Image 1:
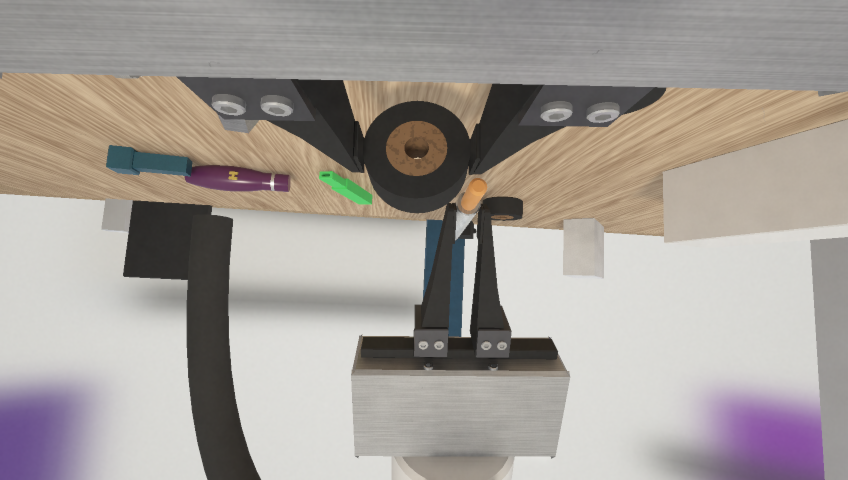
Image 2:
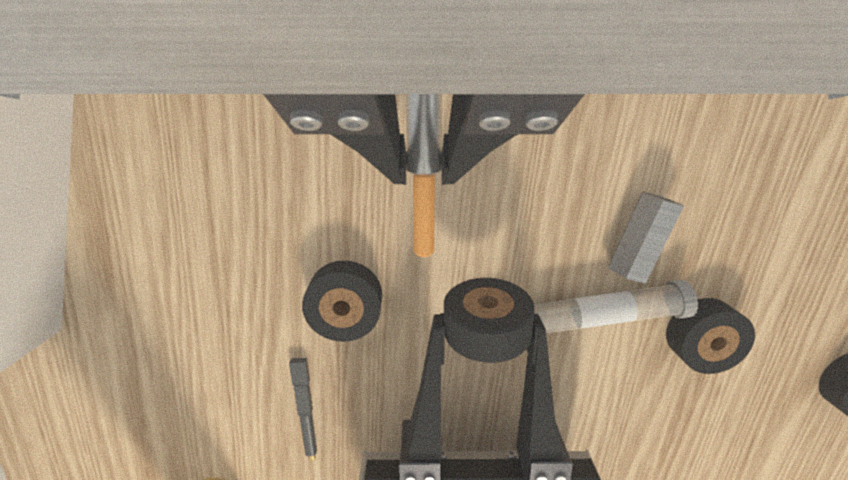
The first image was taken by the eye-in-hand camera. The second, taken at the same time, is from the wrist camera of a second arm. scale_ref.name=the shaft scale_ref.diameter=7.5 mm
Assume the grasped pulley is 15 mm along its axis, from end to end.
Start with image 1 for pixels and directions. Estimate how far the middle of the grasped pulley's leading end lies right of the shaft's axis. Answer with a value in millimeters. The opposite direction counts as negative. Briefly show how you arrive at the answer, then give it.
Leading end at [417, 167], shaft at [478, 186]
Gap along the axis ≈ 20.3 mm
Pushed straight on, it lands at [417, 183]
Its miss has a component of 59.4 px left
Scale that way ≈ 2.47 px/mm
Offset = 59.4 / 2.47 = 24.0 mm
=> -24.0

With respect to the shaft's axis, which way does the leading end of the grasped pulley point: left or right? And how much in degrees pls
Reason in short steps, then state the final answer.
Leading end at [417, 167]
10 mm back along its center line: [417, 154]
If it were straight, that would be at [418, 158]
The difference has a component of 2.5 px left
At about 3.0 px/mm, that's 2.5 / 3.0 = 0.8 mm
Its tail end leans asin(0.8 / 10) = 5° that way, so its leading end points right
=> Right, 5°

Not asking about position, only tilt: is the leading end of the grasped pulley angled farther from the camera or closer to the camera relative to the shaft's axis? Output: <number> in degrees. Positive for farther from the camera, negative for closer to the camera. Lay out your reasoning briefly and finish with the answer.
Leading end at [417, 167]
10 mm back along its center line: [417, 154]
If it were straight, that would be at [418, 158]
The difference has a component of 3.5 px farther from the camera
At about 2.9 px/mm, that's 3.5 / 2.9 = 1.2 mm
Its tail end leans asin(1.2 / 10) = 7° that way, so its leading end points closer to the camera
=> -7
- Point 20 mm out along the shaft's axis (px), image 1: [487, 171]
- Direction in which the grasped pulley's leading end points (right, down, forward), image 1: [0.01, 0.28, 0.96]
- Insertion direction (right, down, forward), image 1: [-0.03, 0.14, 0.99]
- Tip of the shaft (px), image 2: [424, 254]
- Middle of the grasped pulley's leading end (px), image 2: [488, 301]
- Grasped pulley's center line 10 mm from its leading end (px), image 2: [487, 321]
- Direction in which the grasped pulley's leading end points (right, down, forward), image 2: [-0.04, -0.87, -0.49]
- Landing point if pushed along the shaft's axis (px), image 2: [491, 253]

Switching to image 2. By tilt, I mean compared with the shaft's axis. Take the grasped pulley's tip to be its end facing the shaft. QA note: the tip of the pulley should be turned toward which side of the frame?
Right

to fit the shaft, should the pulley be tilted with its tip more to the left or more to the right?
right
